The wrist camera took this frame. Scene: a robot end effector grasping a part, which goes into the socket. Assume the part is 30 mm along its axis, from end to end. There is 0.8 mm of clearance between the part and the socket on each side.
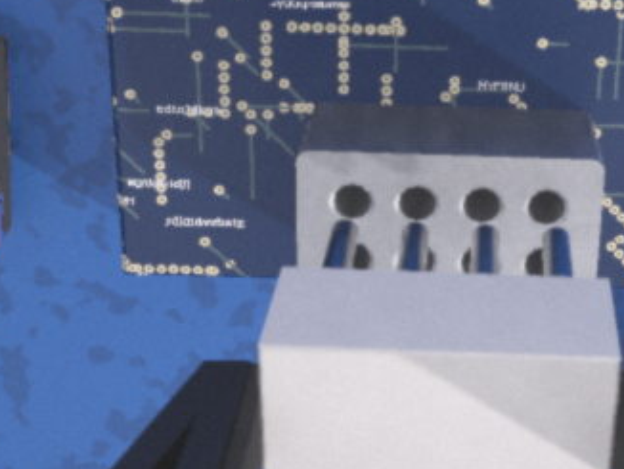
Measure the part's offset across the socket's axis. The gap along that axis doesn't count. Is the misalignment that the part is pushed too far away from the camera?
No

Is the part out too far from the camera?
No

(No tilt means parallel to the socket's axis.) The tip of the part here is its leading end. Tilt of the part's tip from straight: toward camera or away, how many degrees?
Toward, 2°
